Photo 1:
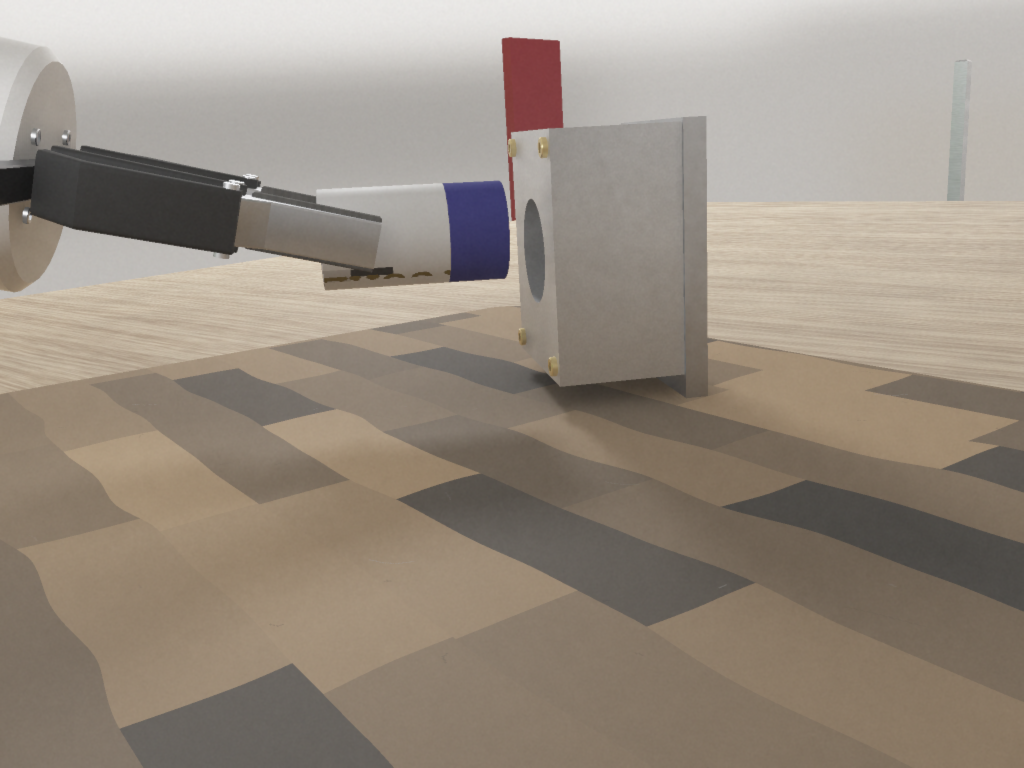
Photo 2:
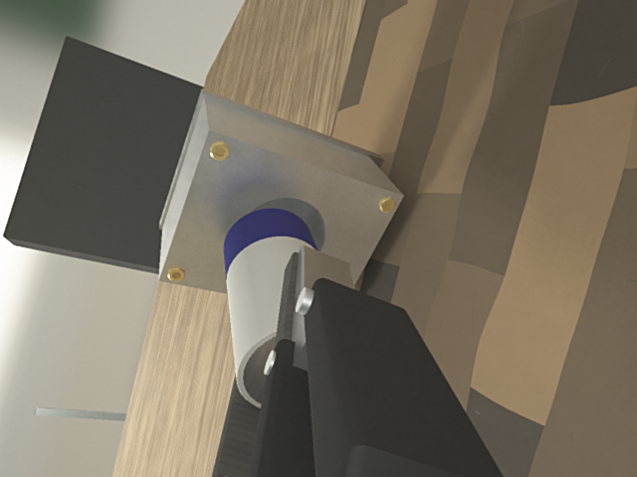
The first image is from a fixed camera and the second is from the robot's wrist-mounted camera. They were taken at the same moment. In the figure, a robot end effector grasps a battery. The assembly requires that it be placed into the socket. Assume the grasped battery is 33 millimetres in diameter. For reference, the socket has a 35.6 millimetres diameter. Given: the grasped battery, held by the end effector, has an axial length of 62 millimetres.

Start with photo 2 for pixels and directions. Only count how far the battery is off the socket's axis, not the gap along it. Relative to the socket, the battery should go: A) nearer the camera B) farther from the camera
B

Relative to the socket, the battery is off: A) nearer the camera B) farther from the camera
A

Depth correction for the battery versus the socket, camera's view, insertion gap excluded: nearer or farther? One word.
farther

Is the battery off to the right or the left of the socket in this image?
The left

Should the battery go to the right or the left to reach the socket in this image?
The right

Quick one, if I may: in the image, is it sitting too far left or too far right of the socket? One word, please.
left
